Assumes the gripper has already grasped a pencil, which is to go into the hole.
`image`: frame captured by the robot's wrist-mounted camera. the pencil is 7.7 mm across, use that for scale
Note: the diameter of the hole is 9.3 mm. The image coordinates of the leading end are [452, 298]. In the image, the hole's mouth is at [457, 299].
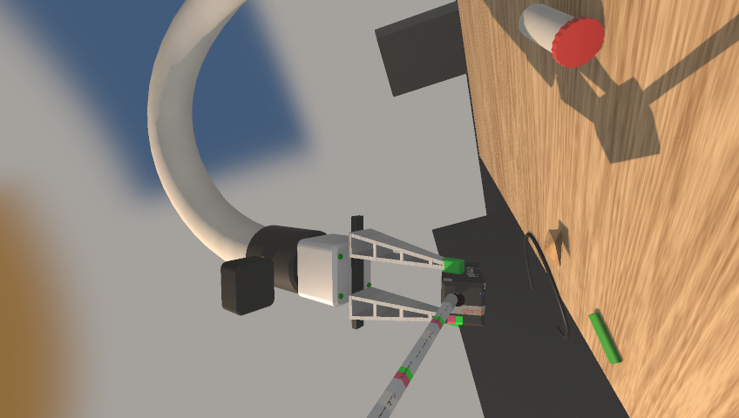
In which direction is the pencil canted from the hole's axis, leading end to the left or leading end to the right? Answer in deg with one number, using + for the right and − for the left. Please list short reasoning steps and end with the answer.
Leading end at [452, 298]
50 mm back along its center line: [428, 336]
If it were straight, that would be at [453, 330]
The difference has a component of 25.1 px to the left
At about 1.96 px/mm, that's 25.1 / 1.96 = 12.8 mm
Its tail end leans asin(12.8 / 50) = 15° that way, so its leading end points to the right
=> +15
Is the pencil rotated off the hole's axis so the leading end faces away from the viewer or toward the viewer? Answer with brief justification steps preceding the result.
Leading end at [452, 298]
50 mm back along its center line: [428, 336]
If it were straight, that would be at [453, 330]
The difference has a component of 7.9 px away from the viewer
At about 1.88 px/mm, that's 7.9 / 1.88 = 4.2 mm
Its tail end leans asin(4.2 / 50) = 5° that way, so its leading end points toward the viewer
=> Toward
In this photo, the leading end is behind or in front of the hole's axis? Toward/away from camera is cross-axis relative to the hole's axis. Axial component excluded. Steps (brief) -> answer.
Leading end at [452, 298], hole at [457, 299]
Gap along the axis ≈ 1.9 mm
Pushed straight in, it lands at [452, 297]
Its miss has a component of 2.1 px toward the viewer
Scale that way ≈ 1.5 px/mm
Offset = 2.1 / 1.5 = 1.4 mm
=> In front
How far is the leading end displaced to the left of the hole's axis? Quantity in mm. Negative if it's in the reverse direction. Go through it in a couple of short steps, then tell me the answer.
Leading end at [452, 298], hole at [457, 299]
Gap along the axis ≈ 1.9 mm
Pushed straight in, it lands at [452, 297]
Its miss has a component of 5.4 px to the left
Scale that way ≈ 1.57 px/mm
Offset = 5.4 / 1.57 = 3.4 mm
=> +3.4
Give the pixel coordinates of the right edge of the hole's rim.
[465, 299]
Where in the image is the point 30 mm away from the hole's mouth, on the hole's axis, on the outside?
[458, 317]
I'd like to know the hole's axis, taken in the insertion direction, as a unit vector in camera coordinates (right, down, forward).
[0.21, -0.07, 0.97]
